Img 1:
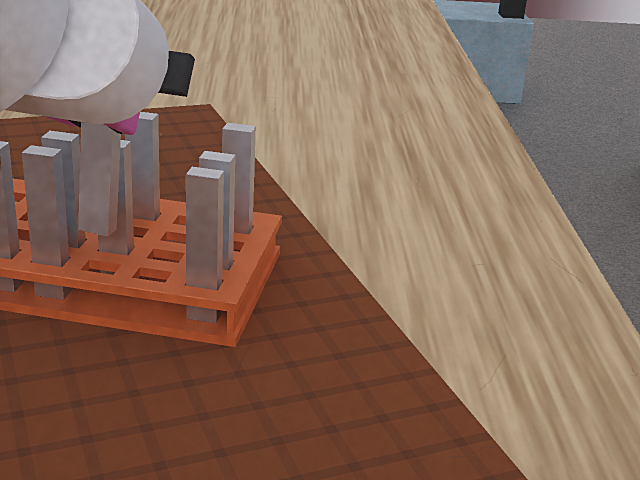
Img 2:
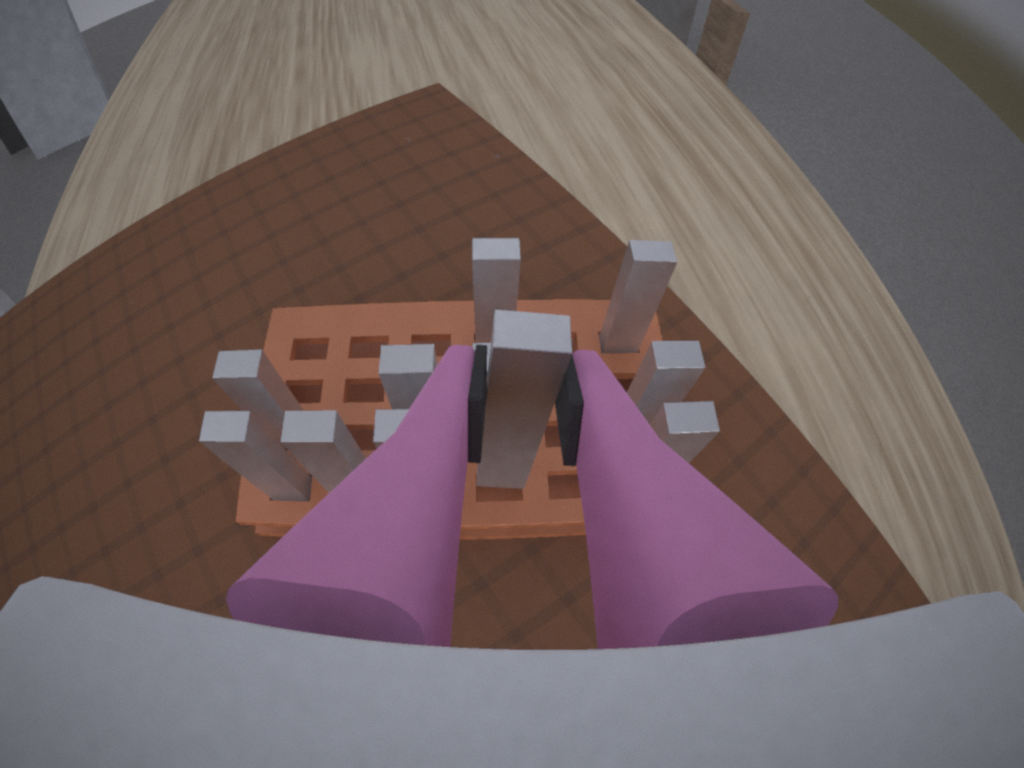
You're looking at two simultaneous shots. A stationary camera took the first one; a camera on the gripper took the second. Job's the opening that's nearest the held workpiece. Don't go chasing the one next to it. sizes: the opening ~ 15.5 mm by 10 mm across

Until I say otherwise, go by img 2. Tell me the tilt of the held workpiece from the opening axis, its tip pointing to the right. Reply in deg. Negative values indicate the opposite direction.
-3
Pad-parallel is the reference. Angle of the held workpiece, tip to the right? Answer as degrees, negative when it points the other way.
-4
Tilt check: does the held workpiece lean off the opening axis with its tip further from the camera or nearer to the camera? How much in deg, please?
3 degrees nearer
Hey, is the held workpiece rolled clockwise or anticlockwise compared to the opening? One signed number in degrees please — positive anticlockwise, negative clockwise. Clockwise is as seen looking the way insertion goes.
-4
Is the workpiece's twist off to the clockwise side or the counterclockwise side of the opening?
clockwise
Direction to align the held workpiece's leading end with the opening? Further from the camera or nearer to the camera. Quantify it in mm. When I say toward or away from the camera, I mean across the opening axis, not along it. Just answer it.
2 mm further
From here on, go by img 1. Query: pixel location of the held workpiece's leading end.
(97, 229)
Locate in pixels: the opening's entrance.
(101, 267)
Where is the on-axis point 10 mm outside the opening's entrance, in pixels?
(100, 247)
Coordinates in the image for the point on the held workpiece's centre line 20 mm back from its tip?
(99, 188)
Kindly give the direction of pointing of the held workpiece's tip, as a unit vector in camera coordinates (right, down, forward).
[-0.14, 0.90, 0.42]
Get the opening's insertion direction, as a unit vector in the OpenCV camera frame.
[-0.06, 0.88, 0.46]
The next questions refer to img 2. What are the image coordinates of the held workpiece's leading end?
(500, 474)
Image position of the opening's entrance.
(499, 486)
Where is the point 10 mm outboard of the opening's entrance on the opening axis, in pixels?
(499, 477)
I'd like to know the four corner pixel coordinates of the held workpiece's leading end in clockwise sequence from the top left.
(477, 459), (524, 462), (524, 488), (476, 486)
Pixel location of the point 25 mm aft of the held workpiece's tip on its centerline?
(508, 438)
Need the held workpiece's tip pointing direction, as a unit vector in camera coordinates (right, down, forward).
[-0.10, 0.51, 0.85]
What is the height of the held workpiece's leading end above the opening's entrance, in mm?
20
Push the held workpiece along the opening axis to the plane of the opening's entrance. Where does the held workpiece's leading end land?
(499, 492)
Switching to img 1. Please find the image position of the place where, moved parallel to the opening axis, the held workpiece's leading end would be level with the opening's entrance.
(99, 269)
